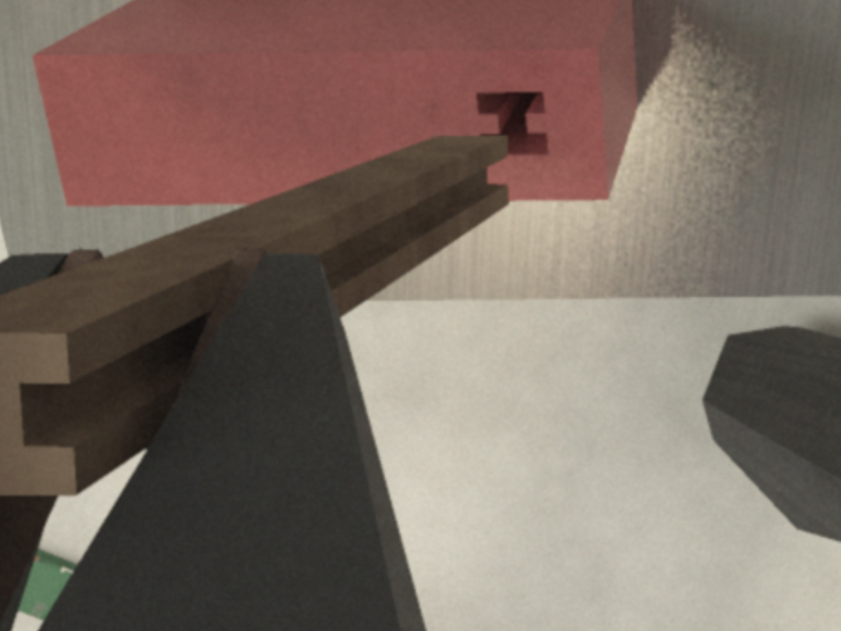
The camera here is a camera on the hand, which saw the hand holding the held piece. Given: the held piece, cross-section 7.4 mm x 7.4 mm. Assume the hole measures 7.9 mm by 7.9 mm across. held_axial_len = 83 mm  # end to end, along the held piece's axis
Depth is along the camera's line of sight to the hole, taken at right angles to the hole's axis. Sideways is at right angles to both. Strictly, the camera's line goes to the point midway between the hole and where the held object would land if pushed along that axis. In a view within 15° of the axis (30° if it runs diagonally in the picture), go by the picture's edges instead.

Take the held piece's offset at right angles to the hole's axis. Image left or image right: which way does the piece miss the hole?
Image left
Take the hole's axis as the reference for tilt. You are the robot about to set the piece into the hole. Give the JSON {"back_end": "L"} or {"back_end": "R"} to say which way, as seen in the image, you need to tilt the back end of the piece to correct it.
{"back_end": "R"}
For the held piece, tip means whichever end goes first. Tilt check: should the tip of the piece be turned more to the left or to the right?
left
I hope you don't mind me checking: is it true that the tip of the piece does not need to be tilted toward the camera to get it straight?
No
